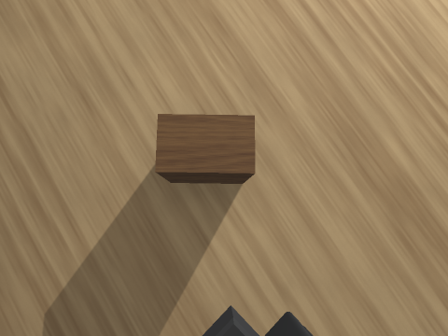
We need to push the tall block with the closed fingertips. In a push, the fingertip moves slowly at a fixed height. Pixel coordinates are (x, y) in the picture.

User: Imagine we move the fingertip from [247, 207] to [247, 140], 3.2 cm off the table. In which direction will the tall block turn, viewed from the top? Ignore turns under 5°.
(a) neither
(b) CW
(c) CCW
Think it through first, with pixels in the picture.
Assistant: In the picture, it goes mostly up.
The center of mass is at [206, 154].
The push's line passes right of the center of mass.
Pushing up, right of the center of mass, turns it counterclockwise.
Answer: c
